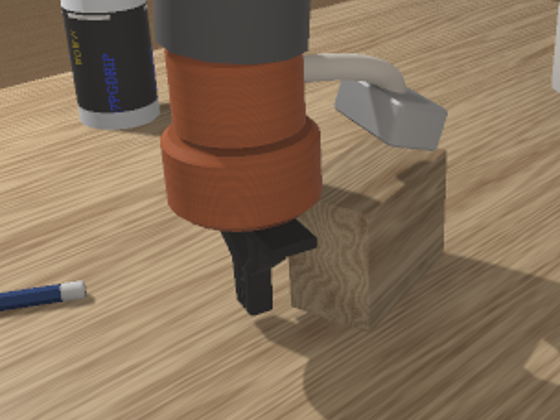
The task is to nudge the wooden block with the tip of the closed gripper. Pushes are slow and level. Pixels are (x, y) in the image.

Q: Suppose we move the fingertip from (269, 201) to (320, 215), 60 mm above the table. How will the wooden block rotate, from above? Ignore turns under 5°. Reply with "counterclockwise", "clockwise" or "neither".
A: counterclockwise
